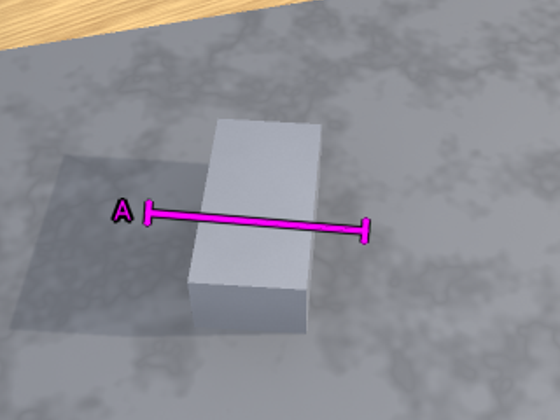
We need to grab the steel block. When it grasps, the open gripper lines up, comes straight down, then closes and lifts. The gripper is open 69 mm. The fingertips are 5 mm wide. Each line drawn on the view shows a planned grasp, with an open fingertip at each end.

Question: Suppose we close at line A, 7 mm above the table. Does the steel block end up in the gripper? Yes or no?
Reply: Yes
